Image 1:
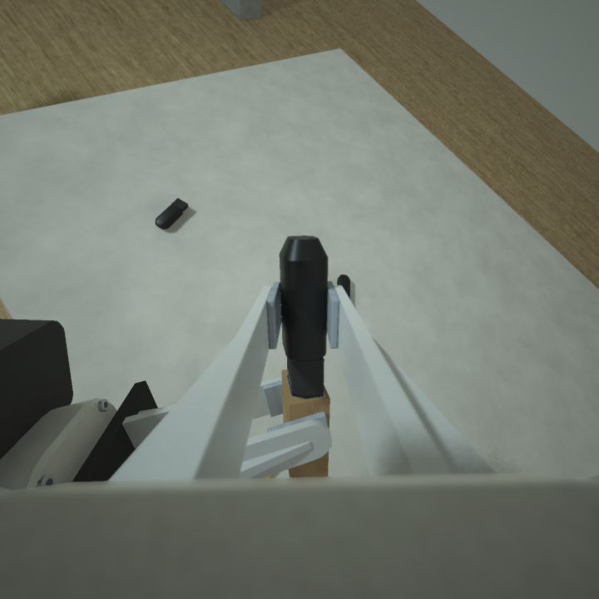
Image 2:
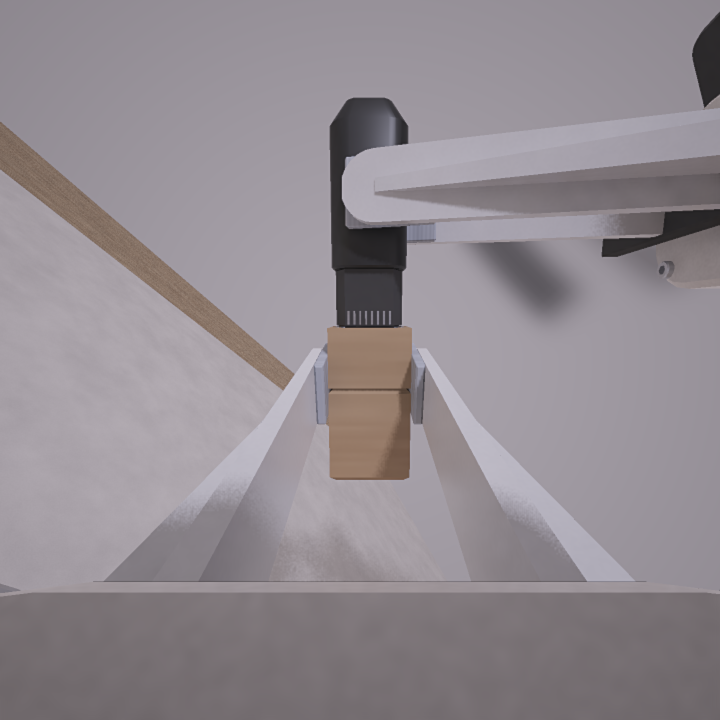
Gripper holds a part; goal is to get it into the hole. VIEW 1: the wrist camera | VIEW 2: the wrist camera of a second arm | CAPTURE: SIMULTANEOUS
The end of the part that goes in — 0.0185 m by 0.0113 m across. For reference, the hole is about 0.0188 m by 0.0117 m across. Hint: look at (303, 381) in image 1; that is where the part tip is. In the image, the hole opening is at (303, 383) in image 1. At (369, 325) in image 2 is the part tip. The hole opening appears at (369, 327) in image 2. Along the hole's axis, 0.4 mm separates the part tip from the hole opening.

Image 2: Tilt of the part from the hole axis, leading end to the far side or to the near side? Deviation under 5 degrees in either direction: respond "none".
none
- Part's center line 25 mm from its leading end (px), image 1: (303, 324)
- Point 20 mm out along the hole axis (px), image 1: (303, 337)
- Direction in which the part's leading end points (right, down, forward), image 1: [0.00, 0.95, 0.31]
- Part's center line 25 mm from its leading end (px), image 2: (369, 234)
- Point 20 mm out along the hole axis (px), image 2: (369, 254)
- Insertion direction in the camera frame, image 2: [0.00, 0.99, 0.13]
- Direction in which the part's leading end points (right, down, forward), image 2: [0.00, 0.99, 0.13]
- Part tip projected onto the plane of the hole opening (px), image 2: (369, 327)
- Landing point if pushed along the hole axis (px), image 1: (303, 382)
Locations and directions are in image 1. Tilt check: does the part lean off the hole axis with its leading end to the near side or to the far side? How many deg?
0 degrees
